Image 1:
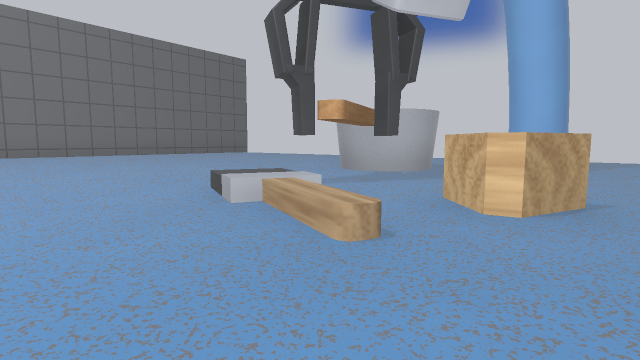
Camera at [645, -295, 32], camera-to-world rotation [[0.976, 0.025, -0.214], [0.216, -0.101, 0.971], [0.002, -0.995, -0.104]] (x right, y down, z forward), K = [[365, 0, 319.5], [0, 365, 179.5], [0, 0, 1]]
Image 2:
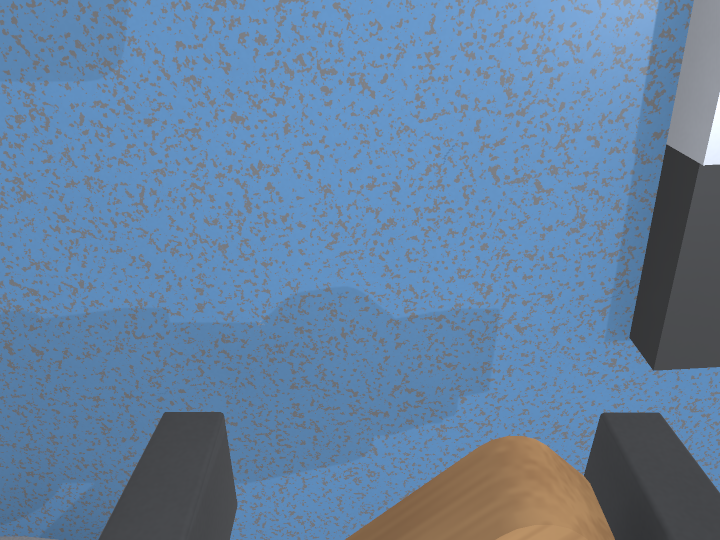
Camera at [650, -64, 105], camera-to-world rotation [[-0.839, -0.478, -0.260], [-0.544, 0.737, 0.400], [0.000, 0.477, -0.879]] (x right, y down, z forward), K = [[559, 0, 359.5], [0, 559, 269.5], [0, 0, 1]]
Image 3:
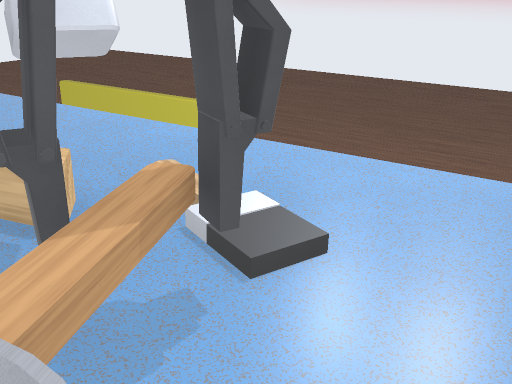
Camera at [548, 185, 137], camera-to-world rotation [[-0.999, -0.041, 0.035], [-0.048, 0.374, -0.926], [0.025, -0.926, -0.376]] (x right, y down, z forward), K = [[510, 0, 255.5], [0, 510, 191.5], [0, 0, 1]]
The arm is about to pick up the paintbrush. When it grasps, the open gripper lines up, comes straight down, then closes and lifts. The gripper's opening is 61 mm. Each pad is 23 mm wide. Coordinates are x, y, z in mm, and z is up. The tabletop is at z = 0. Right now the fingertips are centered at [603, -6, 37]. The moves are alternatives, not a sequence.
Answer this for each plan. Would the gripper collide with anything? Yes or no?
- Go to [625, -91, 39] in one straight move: No
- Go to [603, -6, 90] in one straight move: No
